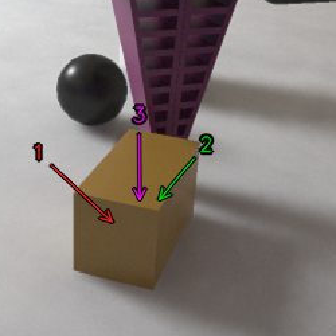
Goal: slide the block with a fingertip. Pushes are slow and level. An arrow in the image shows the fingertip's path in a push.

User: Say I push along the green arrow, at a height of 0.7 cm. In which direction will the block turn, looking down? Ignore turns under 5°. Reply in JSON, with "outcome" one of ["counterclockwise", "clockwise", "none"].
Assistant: {"outcome": "none"}
